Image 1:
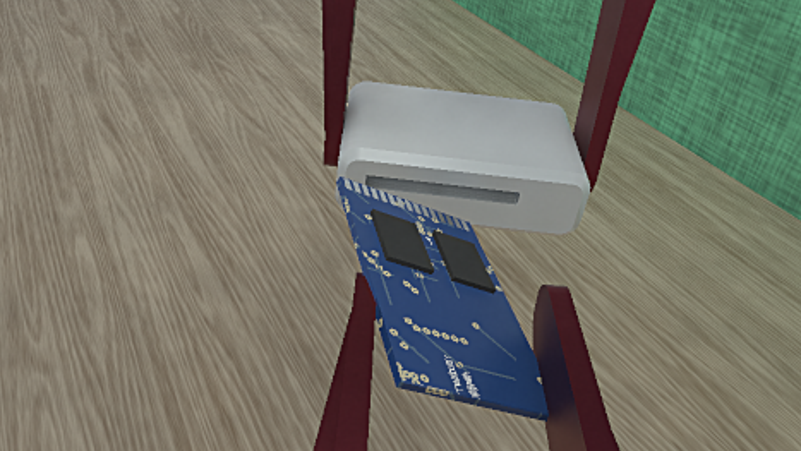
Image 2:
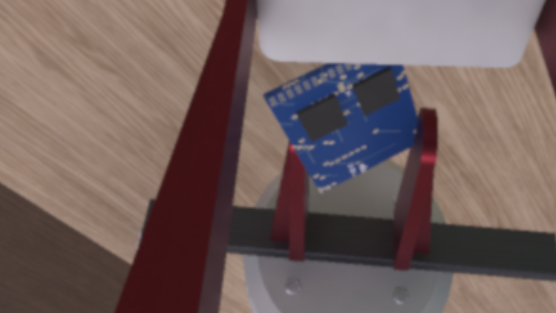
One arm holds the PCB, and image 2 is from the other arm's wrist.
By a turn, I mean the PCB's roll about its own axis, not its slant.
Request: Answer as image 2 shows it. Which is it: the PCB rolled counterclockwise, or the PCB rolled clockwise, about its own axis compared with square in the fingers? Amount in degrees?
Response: 26 degrees counterclockwise
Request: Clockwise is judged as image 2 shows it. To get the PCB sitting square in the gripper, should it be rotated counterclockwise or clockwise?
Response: clockwise
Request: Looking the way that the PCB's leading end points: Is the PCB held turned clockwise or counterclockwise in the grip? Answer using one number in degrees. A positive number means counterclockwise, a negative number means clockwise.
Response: -26
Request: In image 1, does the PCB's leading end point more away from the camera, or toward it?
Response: away
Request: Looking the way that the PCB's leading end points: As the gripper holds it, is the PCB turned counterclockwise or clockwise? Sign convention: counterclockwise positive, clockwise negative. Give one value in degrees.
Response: -26
